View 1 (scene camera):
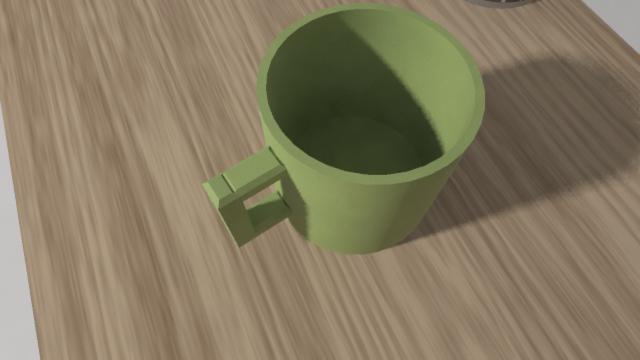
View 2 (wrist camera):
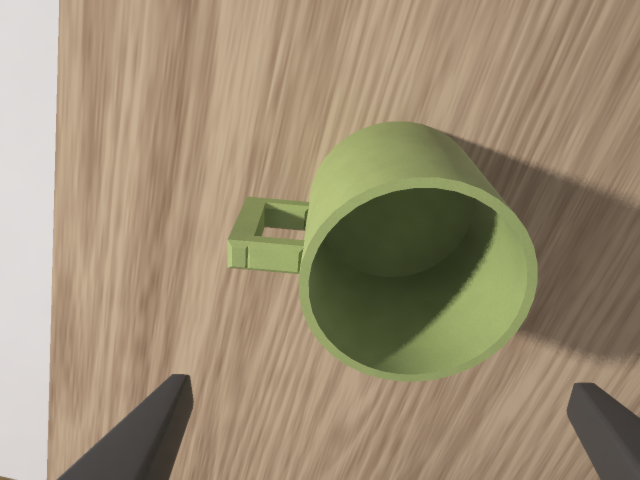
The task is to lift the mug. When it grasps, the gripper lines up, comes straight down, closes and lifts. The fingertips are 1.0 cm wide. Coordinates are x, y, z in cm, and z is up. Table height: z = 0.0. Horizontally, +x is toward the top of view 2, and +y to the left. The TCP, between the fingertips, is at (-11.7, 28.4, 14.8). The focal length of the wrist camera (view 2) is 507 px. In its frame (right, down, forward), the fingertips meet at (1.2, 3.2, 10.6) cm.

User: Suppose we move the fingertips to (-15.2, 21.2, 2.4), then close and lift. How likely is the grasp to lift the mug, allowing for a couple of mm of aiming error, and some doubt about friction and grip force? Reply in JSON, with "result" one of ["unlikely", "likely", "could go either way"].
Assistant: {"result": "likely"}
